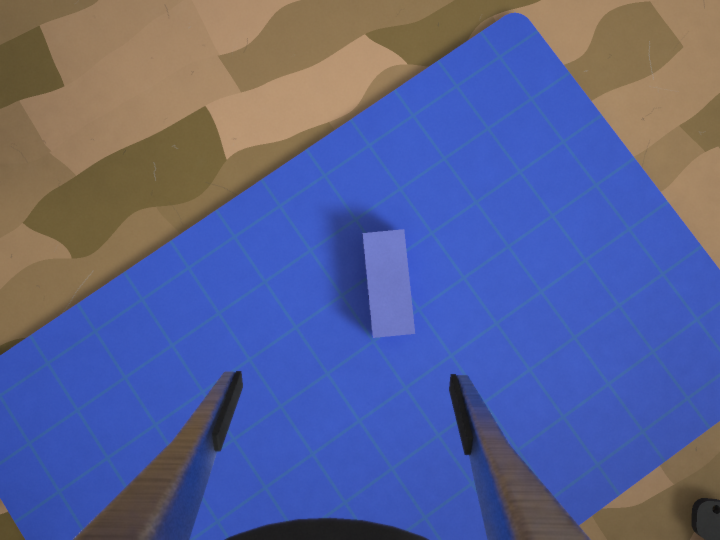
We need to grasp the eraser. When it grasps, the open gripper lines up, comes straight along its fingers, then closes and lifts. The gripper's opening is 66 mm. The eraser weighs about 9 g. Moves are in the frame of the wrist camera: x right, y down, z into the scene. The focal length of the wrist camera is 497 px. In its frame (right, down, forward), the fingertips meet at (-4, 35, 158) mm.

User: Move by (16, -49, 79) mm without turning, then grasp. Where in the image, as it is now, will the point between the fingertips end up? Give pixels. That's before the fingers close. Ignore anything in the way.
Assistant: (384, 240)

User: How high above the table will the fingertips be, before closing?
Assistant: 14 mm

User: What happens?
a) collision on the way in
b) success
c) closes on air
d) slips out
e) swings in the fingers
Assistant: c

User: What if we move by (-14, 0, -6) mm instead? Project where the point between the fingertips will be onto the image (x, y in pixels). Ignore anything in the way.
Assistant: (298, 384)

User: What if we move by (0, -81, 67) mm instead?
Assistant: (350, 168)
